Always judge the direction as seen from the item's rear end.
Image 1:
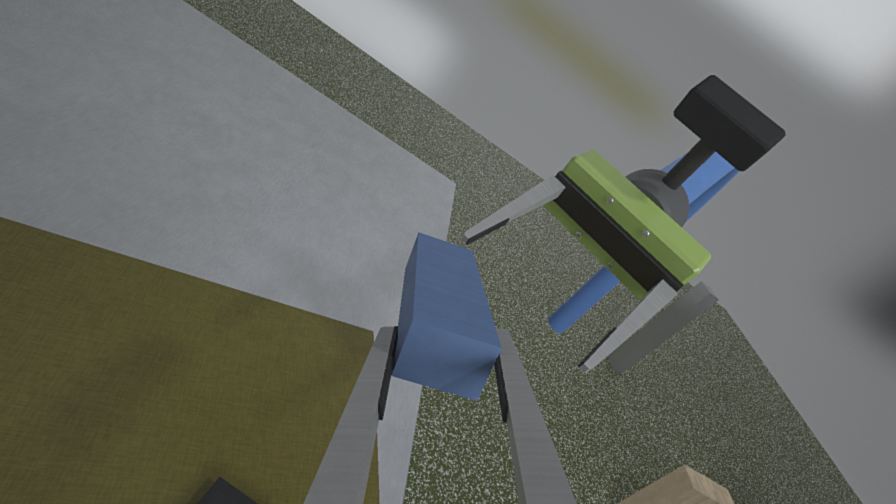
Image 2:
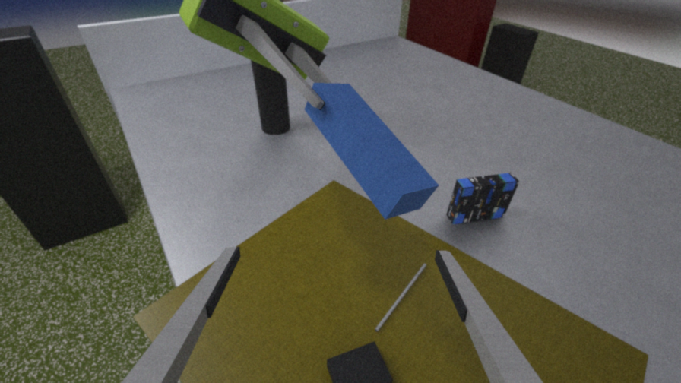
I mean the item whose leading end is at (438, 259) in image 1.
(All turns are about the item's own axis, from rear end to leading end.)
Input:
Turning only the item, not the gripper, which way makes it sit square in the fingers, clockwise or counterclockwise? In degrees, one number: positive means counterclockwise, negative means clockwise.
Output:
19
